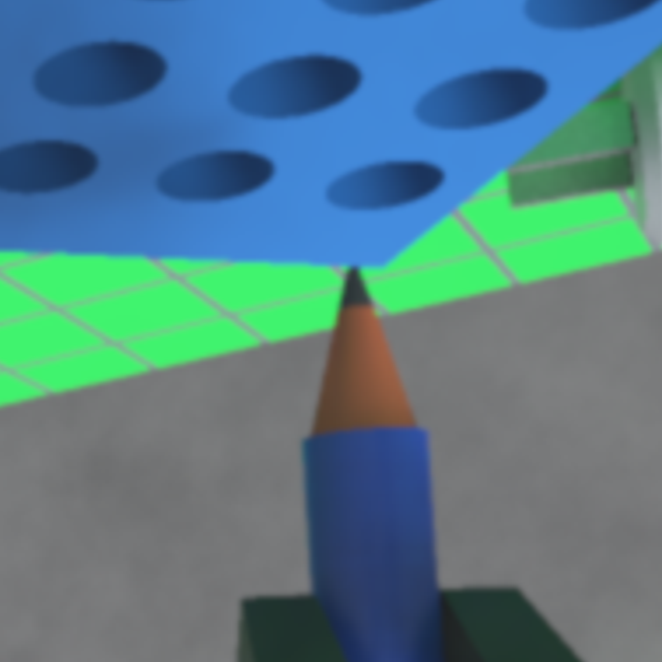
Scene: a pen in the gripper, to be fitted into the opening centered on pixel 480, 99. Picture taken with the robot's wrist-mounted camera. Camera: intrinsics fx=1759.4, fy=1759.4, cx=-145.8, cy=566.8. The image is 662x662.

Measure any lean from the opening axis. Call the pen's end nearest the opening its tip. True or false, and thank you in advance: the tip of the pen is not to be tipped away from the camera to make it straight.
False
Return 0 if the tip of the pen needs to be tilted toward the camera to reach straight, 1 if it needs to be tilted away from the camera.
1
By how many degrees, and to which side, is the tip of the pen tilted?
3° to the right
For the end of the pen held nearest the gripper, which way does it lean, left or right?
left
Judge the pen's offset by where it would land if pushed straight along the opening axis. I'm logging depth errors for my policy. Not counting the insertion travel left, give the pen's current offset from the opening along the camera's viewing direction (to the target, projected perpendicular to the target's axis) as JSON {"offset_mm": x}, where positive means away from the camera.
{"offset_mm": -4.8}
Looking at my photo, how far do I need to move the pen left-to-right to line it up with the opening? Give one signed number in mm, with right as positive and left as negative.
+11.8 mm
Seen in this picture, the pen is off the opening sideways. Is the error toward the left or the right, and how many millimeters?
Toward the left, 11.8 mm
